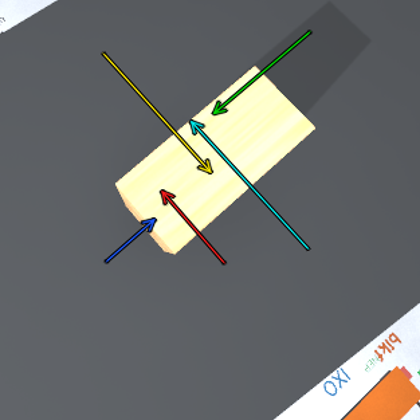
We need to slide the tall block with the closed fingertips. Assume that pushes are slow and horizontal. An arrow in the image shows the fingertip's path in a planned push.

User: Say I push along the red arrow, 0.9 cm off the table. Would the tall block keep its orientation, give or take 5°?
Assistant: No.
